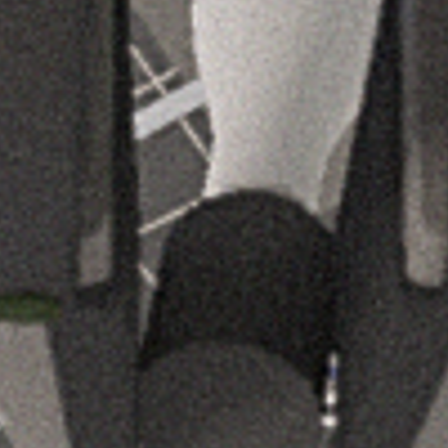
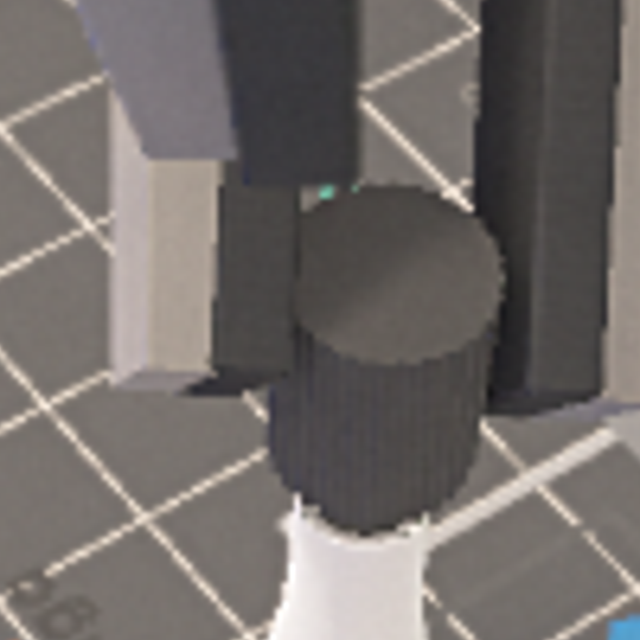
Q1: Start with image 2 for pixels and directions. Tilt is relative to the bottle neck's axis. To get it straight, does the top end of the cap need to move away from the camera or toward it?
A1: Away
